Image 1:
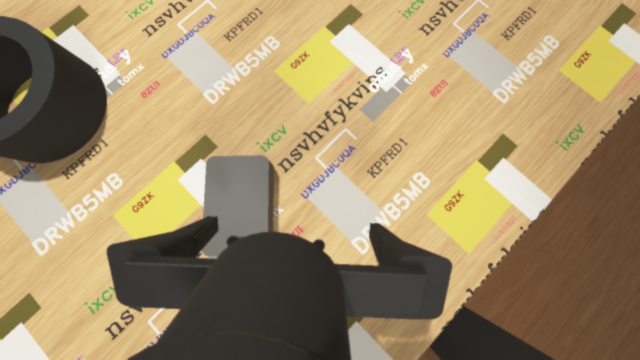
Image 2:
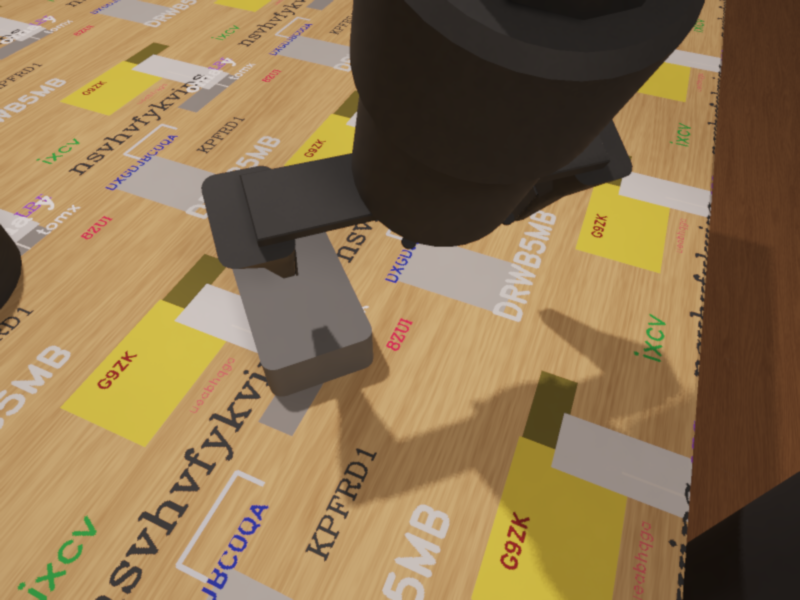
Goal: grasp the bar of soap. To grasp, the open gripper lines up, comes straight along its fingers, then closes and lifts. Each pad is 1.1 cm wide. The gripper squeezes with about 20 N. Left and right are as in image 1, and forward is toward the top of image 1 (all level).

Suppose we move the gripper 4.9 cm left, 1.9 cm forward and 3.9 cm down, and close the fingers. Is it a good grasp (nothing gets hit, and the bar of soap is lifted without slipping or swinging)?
Yes

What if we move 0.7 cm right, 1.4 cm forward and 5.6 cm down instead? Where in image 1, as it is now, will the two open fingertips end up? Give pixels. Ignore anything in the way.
(252, 206) and (364, 211)

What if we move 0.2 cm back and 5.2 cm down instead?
(242, 225) and (357, 230)

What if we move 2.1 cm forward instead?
(219, 191) and (367, 197)

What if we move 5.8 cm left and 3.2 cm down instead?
(160, 222) and (286, 228)

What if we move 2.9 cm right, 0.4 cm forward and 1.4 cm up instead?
(256, 216) and (421, 223)

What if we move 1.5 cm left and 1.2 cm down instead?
(203, 223) and (344, 228)
